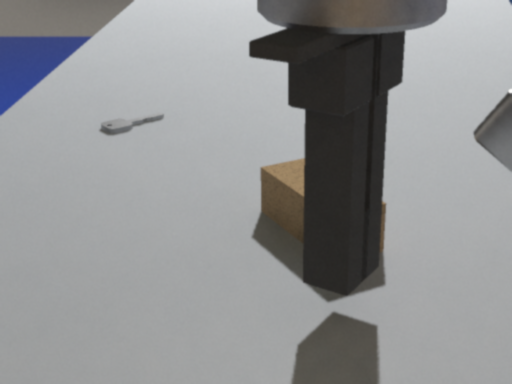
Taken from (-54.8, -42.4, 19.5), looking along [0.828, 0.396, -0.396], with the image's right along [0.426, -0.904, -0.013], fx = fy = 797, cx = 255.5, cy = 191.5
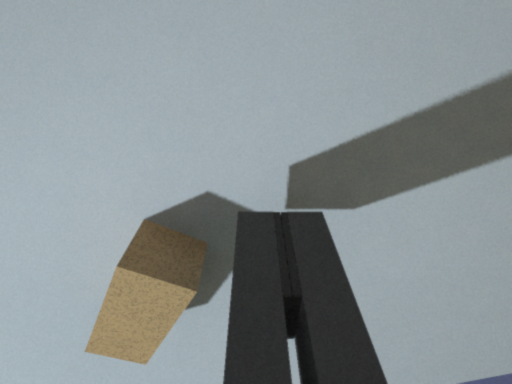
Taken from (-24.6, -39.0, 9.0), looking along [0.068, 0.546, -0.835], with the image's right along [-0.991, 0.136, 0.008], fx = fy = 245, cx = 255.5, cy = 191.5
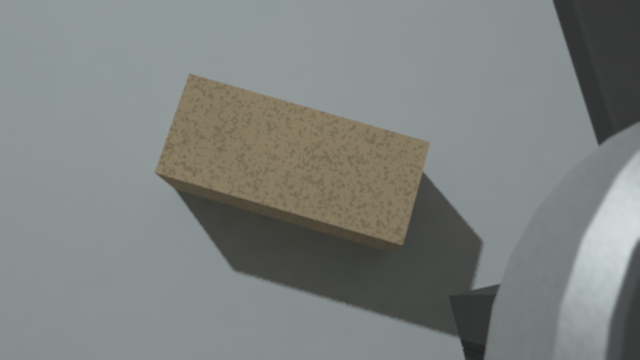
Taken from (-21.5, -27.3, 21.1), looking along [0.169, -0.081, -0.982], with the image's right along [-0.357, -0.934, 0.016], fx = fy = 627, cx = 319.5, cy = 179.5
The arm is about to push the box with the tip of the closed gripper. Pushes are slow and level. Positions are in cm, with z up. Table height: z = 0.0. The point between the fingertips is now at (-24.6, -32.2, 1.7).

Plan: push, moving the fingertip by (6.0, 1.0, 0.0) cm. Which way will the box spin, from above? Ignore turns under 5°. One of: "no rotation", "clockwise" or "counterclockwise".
counterclockwise

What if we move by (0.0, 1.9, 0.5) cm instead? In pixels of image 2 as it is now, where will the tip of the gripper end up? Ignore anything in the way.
(283, 274)

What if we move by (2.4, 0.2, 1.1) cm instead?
(217, 264)

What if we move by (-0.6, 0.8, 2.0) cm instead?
(301, 287)

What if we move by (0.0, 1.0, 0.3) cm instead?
(281, 256)
